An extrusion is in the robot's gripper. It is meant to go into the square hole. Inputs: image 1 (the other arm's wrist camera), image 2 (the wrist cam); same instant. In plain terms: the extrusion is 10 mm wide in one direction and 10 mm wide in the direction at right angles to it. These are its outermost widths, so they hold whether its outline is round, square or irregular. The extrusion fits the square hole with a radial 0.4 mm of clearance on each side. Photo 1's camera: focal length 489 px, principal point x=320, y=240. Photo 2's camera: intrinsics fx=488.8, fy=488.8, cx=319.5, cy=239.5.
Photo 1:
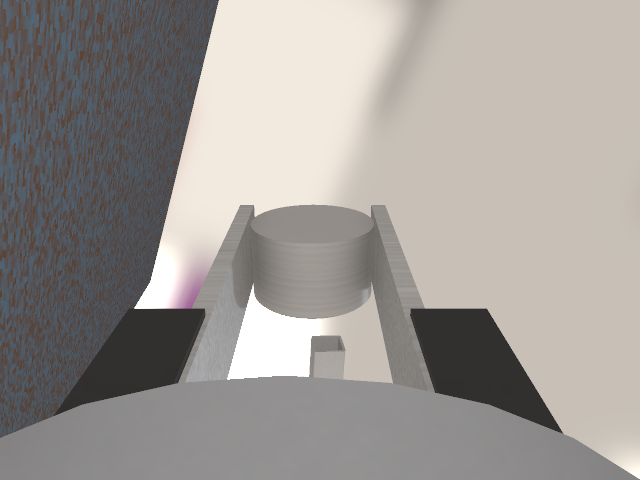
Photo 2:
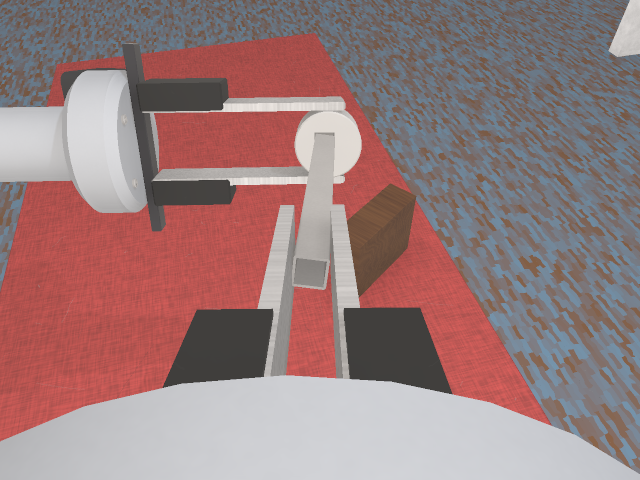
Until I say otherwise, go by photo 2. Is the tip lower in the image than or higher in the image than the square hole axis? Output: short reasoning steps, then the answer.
Tip at x=324, y=144, square hole at x=324, y=142
Gap along the axis ≈ 17.9 mm
Pushed straight in, it lands at x=324, y=136
Its miss has a component of 5.7 px up in the image
Scale that way ≈ 1.83 px/mm
Offset = 5.7 / 1.83 = 3.1 mm
=> Higher

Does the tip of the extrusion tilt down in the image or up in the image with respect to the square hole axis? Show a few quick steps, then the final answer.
Tip at x=324, y=144
50 mm back along its center line: x=320, y=177
If it were straight, that would be at x=324, y=171
The difference has a component of 6.4 px down in the image
At about 2.32 px/mm, that's 6.4 / 2.32 = 2.8 mm
Its tail end leans asin(2.8 / 50) = 3° that way, so its tip points up in the image
=> Up

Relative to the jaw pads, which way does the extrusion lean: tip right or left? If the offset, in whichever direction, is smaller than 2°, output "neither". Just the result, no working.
Right

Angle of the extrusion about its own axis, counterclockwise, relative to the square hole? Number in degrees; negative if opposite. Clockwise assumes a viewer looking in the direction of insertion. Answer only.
-7

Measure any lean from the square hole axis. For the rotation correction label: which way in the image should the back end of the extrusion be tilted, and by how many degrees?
Right, 2°
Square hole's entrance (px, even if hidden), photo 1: x=318, y=293
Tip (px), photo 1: x=328, y=343
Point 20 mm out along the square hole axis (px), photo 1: x=318, y=349
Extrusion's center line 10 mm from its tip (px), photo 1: x=326, y=369
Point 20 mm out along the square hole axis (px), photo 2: x=324, y=151
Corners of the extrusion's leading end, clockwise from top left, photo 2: x=315, y=133, x=335, y=136, x=332, y=155, x=313, y=152
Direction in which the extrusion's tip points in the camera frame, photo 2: [0.04, -0.45, 0.89]
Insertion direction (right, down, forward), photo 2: [0.01, -0.40, 0.91]
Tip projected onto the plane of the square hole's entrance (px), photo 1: x=328, y=293

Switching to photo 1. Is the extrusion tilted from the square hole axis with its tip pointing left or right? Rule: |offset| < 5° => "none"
none

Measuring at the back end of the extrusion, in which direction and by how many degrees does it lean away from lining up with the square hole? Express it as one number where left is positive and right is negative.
+3°
